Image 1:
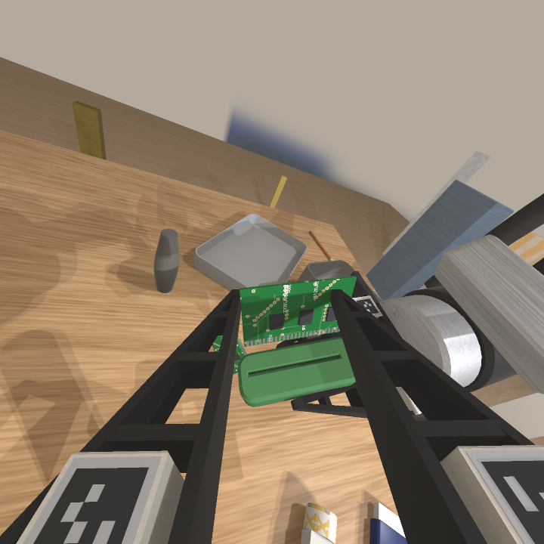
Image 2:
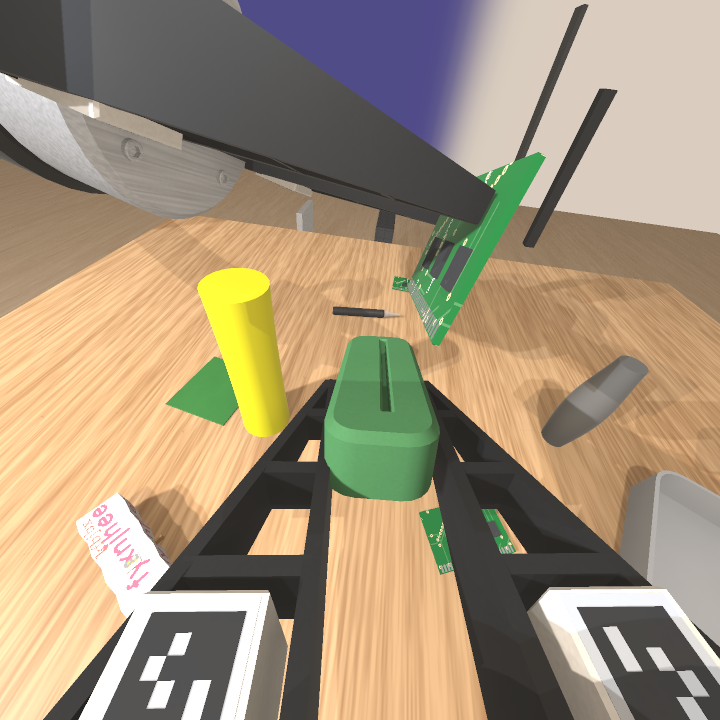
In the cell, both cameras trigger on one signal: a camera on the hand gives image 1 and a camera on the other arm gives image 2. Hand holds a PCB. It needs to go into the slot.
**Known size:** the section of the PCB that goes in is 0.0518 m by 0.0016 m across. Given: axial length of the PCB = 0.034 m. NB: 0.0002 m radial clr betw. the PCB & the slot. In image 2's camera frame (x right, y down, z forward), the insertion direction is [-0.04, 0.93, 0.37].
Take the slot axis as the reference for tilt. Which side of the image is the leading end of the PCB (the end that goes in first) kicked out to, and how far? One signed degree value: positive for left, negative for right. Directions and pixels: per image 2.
19°
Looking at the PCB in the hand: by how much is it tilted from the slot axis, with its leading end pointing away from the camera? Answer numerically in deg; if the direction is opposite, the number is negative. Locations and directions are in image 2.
3
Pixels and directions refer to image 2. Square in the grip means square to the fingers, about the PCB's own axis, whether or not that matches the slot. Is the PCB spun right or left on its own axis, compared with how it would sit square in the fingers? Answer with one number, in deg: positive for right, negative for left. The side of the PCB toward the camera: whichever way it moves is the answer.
11
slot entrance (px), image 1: [295, 364]
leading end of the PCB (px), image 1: [295, 337]
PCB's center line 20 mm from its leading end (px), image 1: [298, 307]
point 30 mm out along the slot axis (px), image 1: [301, 344]
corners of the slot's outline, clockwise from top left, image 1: [248, 371], [339, 354], [340, 357], [248, 375]
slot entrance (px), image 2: [384, 365]
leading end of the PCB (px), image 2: [418, 308]
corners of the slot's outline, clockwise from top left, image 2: [380, 339], [385, 339], [391, 409], [382, 409]
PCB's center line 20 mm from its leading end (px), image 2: [453, 237]
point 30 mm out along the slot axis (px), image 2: [392, 262]
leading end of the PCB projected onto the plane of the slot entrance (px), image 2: [411, 367]
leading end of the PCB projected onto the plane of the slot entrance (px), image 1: [292, 349]
